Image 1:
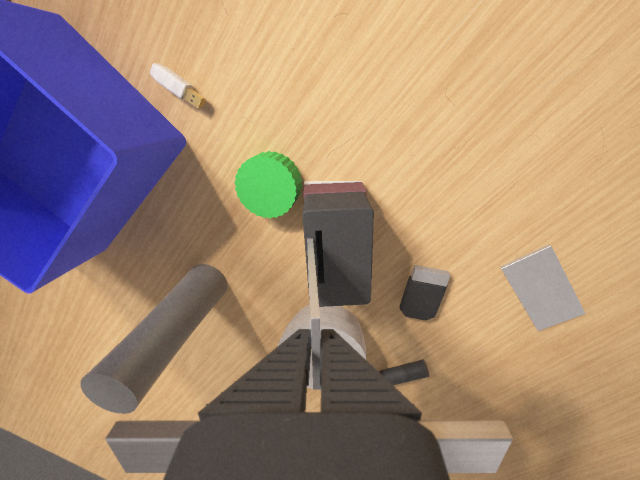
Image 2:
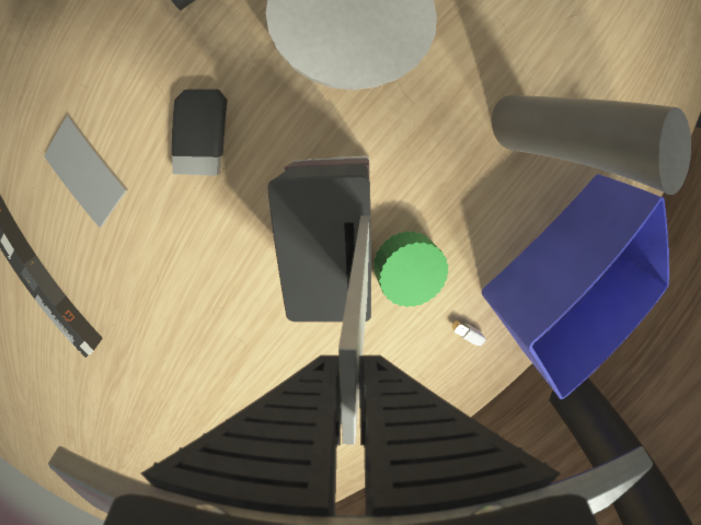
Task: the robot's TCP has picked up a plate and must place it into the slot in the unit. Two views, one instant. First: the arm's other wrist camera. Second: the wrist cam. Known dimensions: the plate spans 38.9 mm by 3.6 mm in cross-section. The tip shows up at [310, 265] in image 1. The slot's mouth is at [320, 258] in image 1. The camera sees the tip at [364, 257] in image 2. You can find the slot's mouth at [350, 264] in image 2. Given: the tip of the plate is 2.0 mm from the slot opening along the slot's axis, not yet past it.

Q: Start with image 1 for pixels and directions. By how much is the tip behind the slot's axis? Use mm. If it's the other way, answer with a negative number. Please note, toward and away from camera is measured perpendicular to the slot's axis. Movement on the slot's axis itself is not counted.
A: +4
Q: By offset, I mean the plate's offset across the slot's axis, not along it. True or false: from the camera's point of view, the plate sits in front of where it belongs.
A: False
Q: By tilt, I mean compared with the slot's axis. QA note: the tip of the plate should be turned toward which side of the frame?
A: Right
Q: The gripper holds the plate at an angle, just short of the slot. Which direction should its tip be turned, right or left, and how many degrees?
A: Right, 3 degrees
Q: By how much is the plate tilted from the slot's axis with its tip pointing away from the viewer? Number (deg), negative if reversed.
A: +2
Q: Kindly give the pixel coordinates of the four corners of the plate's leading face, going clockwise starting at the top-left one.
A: [307, 238], [312, 238], [314, 291], [309, 291]
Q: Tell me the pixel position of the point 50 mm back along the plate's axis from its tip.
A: [313, 314]
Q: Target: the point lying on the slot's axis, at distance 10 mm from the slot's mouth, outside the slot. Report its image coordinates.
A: [320, 266]
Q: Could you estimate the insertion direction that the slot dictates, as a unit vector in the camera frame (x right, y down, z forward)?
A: [-0.04, -0.44, 0.90]
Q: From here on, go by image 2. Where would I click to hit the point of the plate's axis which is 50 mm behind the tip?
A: [356, 332]
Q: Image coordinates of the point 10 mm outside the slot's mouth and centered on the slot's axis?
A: [349, 274]
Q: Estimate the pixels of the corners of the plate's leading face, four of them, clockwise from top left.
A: [360, 215], [369, 215], [367, 294], [359, 294]
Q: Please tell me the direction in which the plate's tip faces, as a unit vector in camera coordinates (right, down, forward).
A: [0.09, -0.46, 0.88]
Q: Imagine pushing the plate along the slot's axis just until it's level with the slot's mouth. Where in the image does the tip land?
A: [364, 255]
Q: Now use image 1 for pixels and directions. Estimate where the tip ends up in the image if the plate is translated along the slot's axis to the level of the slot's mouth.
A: [310, 264]
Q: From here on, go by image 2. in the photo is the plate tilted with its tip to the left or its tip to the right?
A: right
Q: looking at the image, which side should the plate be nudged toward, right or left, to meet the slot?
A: left
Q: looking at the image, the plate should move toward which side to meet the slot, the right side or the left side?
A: the left side
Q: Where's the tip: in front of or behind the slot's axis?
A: in front
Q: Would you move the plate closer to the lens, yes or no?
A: No
